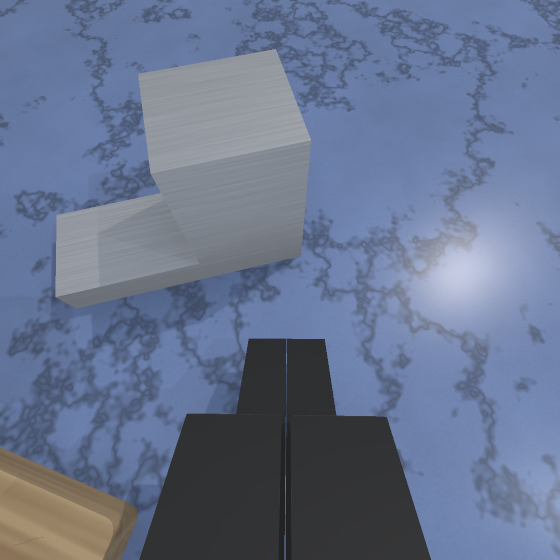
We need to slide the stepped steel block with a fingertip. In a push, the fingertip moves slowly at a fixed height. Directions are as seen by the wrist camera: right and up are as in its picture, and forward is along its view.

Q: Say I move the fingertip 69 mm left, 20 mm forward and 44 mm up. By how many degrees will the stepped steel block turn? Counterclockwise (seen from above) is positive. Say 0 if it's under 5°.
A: -23

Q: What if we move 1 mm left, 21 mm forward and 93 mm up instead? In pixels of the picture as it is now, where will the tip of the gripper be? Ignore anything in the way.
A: (283, 118)

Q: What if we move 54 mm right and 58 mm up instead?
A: (441, 192)
